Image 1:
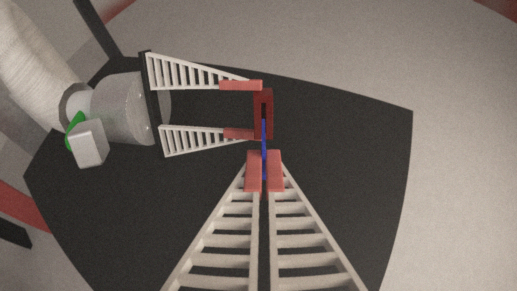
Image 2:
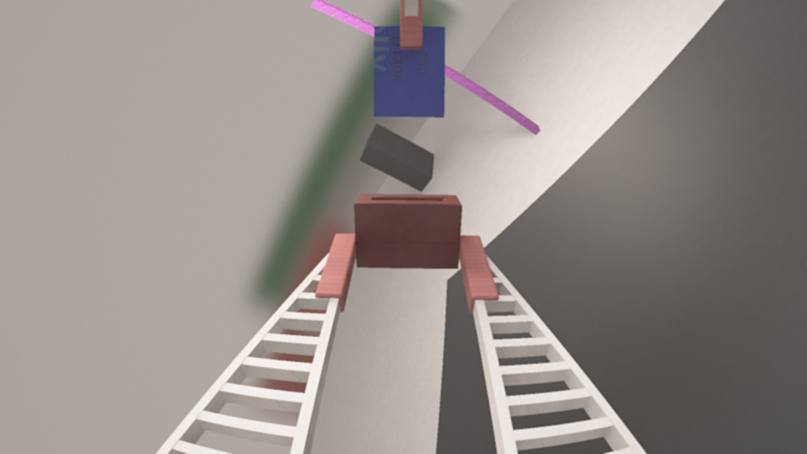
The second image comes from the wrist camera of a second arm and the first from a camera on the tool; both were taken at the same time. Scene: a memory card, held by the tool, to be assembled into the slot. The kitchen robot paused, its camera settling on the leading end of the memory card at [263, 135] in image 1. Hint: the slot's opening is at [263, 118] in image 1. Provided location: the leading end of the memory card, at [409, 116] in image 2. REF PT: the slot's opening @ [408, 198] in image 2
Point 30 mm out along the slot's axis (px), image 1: [263, 136]
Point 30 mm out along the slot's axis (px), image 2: [409, 114]
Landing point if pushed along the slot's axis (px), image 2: [408, 198]
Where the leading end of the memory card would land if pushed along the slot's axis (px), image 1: [263, 118]
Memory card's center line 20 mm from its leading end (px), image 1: [263, 151]
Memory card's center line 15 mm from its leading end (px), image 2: [409, 73]
